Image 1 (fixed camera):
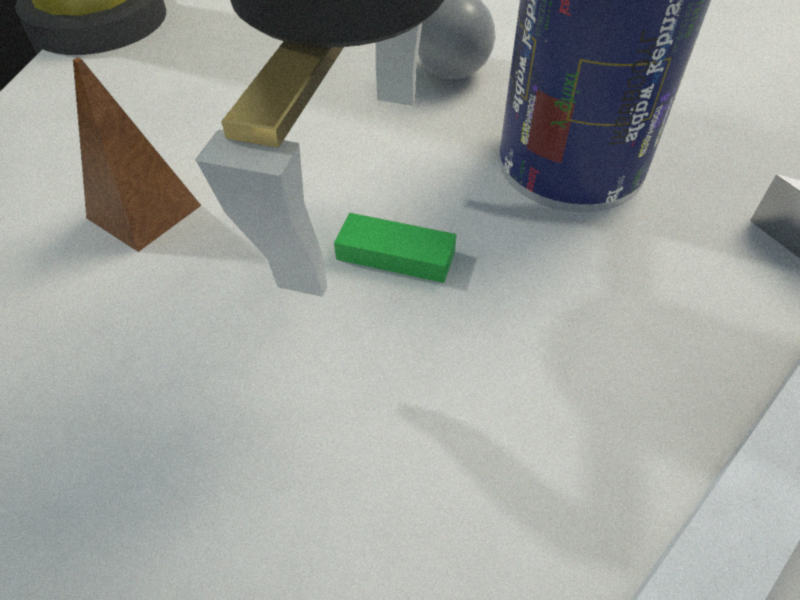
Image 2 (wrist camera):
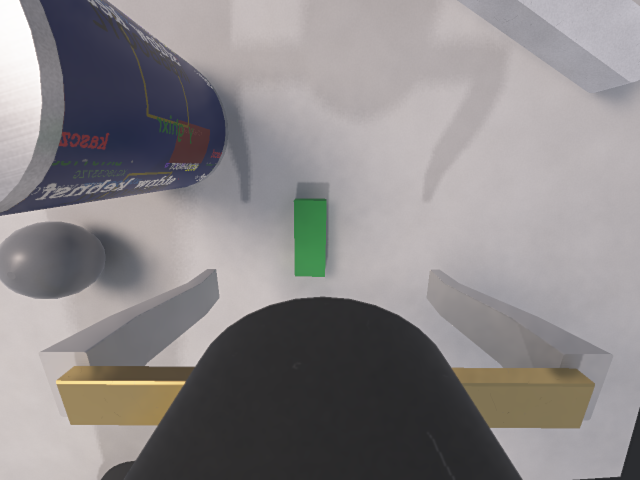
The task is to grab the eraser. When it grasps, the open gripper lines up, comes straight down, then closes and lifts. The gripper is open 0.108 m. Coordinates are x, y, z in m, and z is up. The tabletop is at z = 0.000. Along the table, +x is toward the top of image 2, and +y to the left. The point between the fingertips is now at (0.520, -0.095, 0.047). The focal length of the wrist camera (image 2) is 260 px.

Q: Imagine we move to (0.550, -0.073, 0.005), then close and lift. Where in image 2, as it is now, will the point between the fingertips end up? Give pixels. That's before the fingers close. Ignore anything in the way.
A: (288, 213)

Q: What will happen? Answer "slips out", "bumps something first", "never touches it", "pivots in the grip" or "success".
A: success
